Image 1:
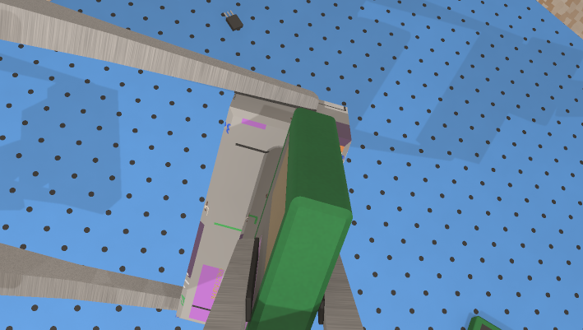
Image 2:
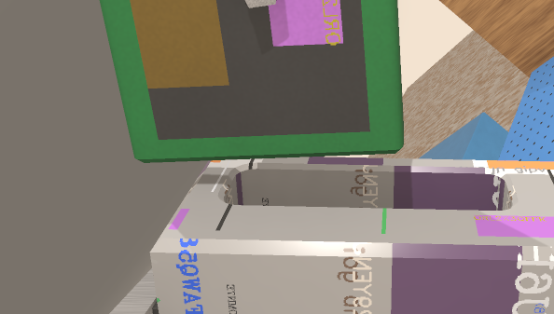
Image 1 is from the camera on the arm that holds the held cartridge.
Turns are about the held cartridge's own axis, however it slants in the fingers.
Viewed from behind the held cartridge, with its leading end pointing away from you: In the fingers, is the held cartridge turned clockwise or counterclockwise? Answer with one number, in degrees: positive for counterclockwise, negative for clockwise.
-15
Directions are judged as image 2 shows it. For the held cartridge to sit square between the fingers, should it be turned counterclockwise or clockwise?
counterclockwise
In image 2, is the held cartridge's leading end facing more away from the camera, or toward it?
away
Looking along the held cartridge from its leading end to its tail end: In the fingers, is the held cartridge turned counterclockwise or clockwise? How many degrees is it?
counterclockwise, 15°
